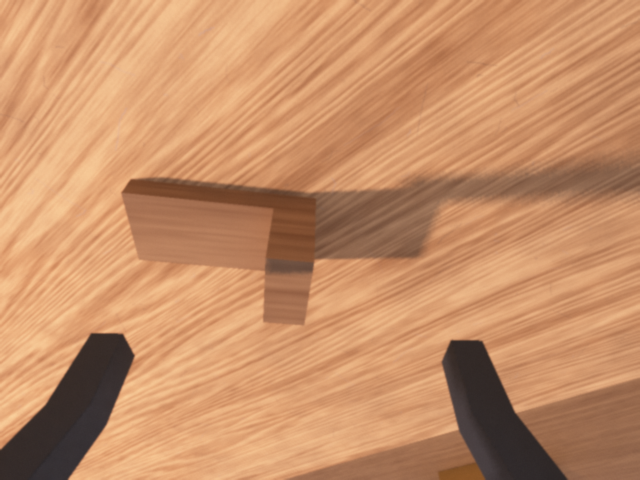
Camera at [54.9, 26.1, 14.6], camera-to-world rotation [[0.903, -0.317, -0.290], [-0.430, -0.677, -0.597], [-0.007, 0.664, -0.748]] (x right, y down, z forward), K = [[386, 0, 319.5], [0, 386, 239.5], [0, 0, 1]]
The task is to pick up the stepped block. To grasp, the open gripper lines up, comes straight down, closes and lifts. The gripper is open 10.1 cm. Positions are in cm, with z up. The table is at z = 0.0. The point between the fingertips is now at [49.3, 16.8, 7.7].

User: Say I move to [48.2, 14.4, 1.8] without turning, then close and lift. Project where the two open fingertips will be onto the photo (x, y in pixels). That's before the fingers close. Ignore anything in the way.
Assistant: [194, 269] and [405, 274]

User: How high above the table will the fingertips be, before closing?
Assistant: 1.8 cm

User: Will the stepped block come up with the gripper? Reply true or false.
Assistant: true

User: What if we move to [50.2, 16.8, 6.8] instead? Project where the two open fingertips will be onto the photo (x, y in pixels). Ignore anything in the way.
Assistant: [161, 313] and [467, 319]
